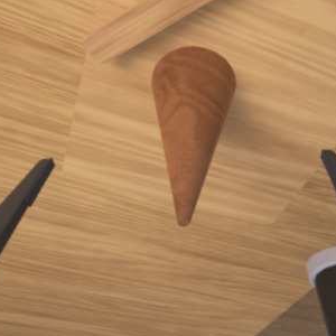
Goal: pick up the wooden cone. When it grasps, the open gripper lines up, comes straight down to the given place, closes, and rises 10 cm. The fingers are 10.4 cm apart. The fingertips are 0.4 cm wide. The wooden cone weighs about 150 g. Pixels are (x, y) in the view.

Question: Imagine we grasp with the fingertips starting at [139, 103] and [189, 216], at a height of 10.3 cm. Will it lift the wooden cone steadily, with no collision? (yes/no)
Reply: no
